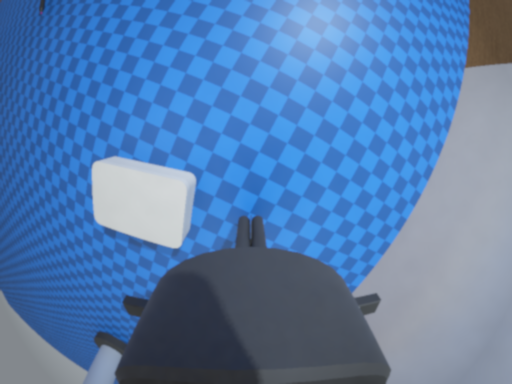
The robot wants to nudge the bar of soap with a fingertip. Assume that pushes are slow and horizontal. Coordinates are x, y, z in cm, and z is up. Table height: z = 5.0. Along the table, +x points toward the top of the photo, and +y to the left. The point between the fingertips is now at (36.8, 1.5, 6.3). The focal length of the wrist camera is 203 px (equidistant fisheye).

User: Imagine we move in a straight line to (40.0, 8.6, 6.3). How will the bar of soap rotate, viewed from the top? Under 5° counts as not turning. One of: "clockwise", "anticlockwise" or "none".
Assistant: anticlockwise

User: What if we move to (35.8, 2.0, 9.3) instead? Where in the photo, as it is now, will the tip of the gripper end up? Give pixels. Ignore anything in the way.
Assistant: (243, 258)

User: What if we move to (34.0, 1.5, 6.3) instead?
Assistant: (251, 254)
